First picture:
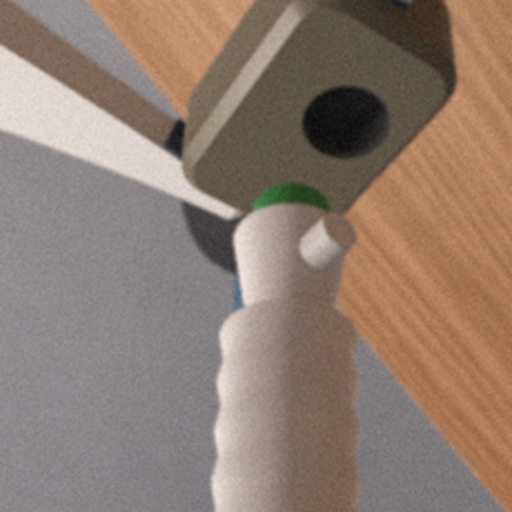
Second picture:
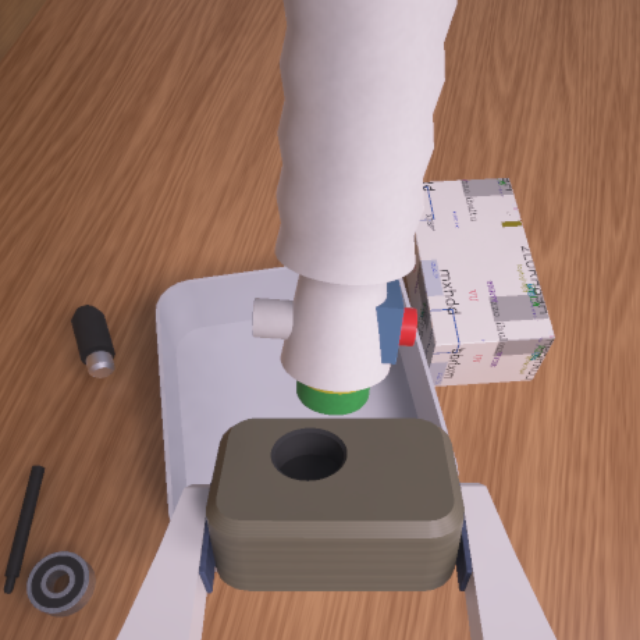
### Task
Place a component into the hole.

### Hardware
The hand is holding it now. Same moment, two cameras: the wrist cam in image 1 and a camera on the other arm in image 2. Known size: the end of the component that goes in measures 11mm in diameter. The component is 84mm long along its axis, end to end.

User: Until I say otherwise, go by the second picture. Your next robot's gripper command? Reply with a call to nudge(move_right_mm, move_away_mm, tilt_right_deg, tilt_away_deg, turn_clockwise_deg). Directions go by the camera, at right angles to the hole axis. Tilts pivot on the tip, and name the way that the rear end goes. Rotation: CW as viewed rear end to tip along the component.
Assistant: nudge(-4.0, 6.9, -5, -3, 0)

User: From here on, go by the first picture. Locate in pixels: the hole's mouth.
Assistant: (346, 123)

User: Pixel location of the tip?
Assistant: (292, 208)

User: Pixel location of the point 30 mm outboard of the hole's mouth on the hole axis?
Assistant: (349, 268)

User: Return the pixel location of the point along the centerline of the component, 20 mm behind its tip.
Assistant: (289, 324)

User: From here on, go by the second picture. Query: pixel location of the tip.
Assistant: (332, 394)

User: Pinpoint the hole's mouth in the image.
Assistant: (309, 453)

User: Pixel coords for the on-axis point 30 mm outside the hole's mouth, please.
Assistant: (303, 305)

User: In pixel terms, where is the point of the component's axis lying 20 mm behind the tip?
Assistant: (343, 271)

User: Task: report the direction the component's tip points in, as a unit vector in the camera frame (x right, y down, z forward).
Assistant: [-0.08, 0.81, 0.58]

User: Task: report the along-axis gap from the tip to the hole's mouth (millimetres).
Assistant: 18.6

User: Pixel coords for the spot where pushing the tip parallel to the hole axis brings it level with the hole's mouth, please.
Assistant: (332, 480)

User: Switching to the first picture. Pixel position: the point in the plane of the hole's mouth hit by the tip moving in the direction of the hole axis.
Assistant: (294, 122)

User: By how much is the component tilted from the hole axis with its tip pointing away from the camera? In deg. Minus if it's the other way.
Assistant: -5

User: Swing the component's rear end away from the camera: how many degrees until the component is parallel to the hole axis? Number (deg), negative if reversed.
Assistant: -5

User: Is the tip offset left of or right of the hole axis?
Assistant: Left

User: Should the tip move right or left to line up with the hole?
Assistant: Right
